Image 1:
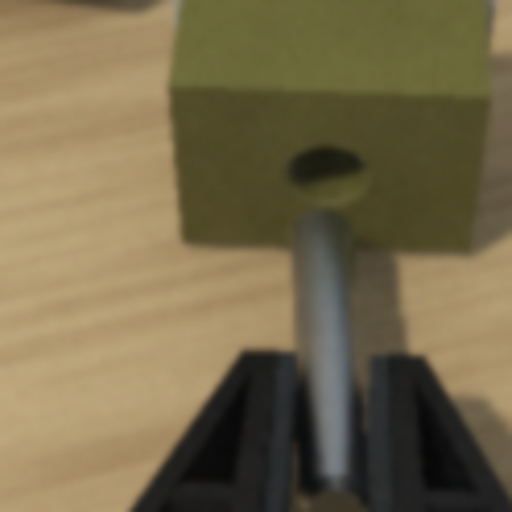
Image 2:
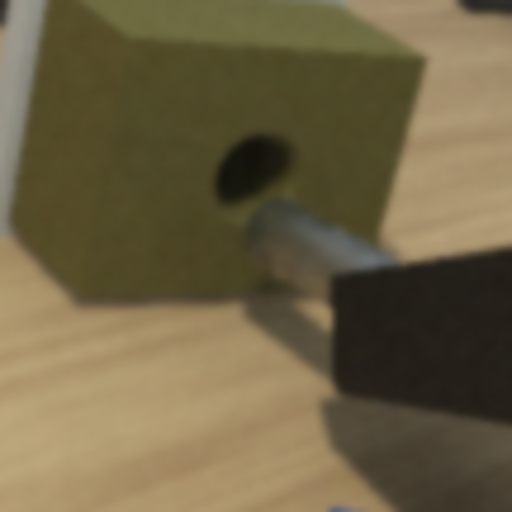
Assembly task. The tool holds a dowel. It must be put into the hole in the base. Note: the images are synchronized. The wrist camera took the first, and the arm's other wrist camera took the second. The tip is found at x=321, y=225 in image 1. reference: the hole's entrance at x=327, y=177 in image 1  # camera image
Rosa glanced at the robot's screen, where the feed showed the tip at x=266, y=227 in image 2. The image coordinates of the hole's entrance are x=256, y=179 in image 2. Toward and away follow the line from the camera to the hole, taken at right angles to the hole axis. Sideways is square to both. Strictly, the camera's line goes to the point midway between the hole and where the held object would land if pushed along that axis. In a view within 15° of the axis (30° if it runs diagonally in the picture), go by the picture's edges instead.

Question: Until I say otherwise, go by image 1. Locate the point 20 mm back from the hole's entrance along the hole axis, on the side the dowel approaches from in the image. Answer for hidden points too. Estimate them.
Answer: x=321, y=314
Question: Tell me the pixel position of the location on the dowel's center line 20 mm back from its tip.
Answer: x=327, y=357
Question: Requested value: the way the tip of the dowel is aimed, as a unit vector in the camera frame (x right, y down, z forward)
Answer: [-0.05, -0.69, 0.73]
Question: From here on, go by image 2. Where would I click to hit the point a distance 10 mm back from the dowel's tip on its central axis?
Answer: x=324, y=261
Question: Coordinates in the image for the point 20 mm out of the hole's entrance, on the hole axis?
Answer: x=361, y=262
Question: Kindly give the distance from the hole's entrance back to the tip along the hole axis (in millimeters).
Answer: 4
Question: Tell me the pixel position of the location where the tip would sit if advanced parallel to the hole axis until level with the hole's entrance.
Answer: x=245, y=209
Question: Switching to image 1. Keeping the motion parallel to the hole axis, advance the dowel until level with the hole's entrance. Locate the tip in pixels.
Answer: x=322, y=196
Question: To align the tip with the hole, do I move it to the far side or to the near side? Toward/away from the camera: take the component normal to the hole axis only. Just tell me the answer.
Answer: near side
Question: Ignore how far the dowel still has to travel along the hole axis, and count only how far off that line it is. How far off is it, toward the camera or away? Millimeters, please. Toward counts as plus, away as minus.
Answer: -3 mm
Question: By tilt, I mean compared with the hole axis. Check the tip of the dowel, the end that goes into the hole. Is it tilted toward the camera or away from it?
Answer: Away from it
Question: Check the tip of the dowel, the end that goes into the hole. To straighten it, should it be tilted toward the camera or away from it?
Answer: Toward the camera
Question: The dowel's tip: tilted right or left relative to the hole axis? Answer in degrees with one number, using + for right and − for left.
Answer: -4
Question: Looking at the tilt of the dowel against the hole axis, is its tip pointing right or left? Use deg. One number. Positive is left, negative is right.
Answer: 4
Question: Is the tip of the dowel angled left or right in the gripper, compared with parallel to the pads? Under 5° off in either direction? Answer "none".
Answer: none
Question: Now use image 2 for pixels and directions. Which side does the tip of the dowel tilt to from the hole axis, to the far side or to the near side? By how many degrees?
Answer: 1° to the near side
